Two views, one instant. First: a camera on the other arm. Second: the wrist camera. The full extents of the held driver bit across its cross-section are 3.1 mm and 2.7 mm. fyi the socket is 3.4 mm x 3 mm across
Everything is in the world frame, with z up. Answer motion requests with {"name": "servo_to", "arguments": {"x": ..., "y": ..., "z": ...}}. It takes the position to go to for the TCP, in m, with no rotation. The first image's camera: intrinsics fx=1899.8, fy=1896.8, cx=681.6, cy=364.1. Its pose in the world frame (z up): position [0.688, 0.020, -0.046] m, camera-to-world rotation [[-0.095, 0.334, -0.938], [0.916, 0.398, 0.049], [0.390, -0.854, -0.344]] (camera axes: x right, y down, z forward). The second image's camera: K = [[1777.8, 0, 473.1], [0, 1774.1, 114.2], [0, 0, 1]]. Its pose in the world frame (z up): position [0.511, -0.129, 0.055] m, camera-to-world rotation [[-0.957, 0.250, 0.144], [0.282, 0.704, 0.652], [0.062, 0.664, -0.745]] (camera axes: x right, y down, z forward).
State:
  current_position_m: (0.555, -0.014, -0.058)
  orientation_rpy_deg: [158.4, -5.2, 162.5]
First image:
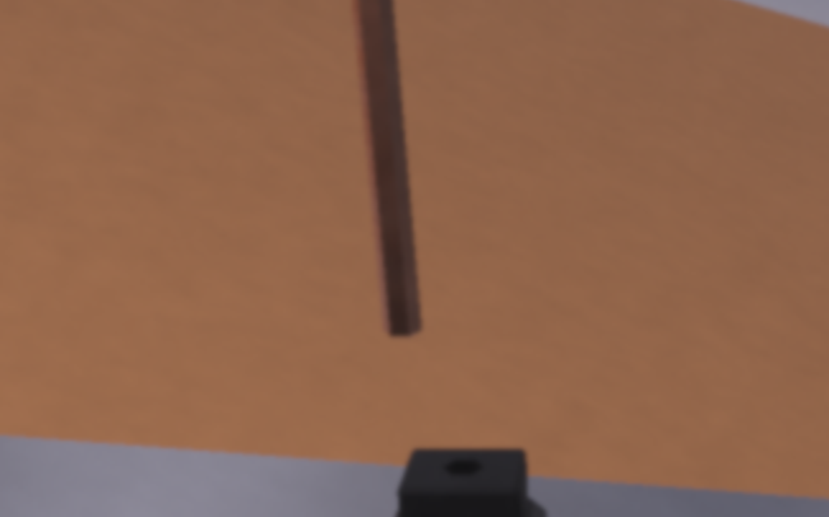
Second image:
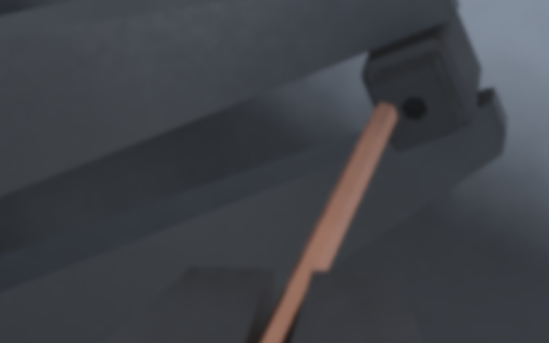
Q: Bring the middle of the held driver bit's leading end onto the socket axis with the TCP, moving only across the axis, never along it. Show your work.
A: Now at (0.555, -0.014, -0.058)
Move by (-0.001, 0.004, 0.002)
x: 0.555 - 0.001 = 0.554
y: -0.014 + 0.004 = -0.010
z: -0.058 + 0.002 = -0.056
Final answer: {"name": "servo_to", "arguments": {"x": 0.554, "y": -0.010, "z": -0.056}}
